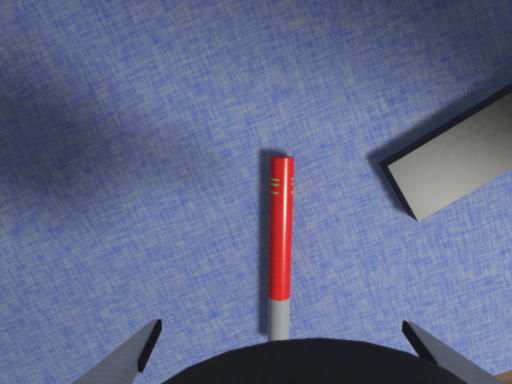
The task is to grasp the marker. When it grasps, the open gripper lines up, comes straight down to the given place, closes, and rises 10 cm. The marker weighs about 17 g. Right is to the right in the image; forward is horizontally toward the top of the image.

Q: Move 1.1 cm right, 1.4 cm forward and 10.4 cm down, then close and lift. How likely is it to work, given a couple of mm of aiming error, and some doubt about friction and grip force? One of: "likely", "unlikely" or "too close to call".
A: too close to call

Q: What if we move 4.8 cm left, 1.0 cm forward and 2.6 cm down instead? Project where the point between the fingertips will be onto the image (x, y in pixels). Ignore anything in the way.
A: [169, 268]

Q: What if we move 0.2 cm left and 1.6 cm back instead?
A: [275, 362]

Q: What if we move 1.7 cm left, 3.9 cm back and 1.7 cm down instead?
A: [240, 378]

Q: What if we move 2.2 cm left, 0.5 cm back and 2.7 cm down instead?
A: [228, 298]

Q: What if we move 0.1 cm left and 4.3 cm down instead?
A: [272, 273]

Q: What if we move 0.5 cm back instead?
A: [281, 335]

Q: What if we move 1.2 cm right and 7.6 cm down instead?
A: [291, 248]

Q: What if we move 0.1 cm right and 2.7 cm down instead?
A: [279, 288]
